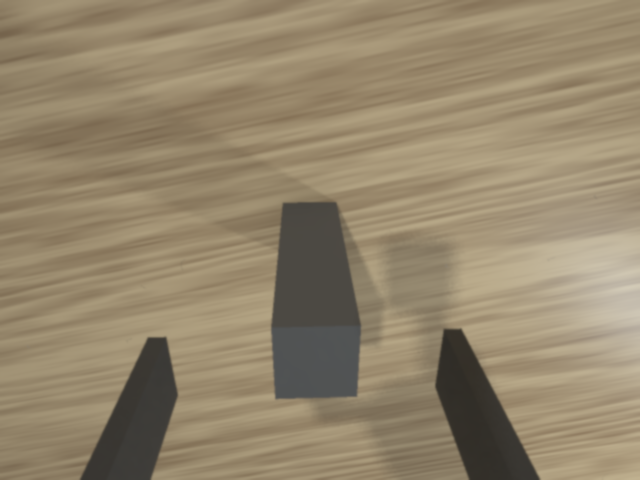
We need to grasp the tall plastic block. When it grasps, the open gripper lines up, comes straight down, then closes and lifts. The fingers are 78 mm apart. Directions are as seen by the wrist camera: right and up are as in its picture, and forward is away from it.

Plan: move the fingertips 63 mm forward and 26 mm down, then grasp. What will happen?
The fingers miss it, and close on air.

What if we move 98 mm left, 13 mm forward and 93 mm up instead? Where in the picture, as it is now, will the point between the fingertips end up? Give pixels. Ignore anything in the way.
(6, 62)

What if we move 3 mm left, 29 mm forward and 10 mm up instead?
(301, 311)

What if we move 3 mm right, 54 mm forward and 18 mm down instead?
(318, 369)
